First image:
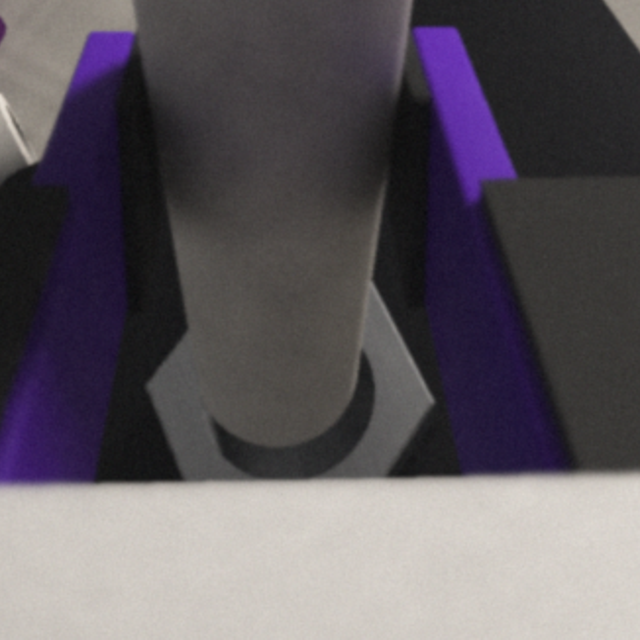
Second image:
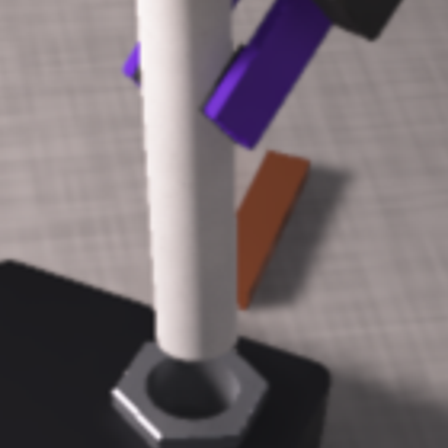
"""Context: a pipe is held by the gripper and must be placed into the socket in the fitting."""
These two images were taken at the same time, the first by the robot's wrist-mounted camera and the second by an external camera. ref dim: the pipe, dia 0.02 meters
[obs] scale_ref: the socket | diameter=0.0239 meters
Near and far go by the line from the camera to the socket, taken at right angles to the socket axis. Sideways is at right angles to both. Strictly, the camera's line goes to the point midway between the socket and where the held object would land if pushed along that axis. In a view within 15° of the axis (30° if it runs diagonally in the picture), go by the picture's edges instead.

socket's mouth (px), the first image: x=287, y=393
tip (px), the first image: x=277, y=366
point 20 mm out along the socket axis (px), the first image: x=265, y=344
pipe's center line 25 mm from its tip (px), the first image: x=276, y=294
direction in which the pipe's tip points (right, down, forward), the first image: [-0.01, 0.51, 0.86]
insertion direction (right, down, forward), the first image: [0.12, 0.51, 0.85]
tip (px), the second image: x=197, y=335
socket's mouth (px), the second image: x=191, y=386
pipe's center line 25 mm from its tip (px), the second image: x=194, y=252
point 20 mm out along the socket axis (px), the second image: x=195, y=329
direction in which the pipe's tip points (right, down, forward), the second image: [0.07, 0.74, 0.67]
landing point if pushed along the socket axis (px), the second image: x=194, y=381
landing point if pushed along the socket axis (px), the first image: x=294, y=405
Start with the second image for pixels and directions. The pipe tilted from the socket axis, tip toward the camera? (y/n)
yes
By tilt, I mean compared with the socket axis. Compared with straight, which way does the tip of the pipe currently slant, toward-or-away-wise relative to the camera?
Toward the camera
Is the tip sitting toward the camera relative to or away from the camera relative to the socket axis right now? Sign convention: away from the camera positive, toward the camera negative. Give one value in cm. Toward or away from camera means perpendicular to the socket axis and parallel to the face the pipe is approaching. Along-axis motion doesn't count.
0.19
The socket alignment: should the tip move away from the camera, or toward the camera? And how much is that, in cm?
toward, 0.19 cm
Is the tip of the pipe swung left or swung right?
It's swung right.
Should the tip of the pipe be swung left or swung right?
It should be swung left.
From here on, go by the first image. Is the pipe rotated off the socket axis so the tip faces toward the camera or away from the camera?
away
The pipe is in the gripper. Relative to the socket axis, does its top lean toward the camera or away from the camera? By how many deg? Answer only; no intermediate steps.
toward, 3°
